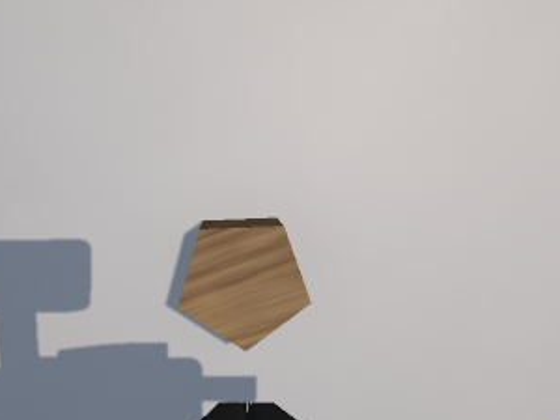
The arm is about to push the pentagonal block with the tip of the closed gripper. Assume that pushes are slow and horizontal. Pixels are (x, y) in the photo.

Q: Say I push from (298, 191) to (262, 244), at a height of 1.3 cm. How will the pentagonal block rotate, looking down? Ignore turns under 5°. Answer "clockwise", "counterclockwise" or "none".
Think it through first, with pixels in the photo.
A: In the photo, it goes mostly down.
The center of mass is at (242, 276).
The push's line passes through the center of mass.
Pushing down, through the center of mass, slides it with almost no turn.
Answer: none
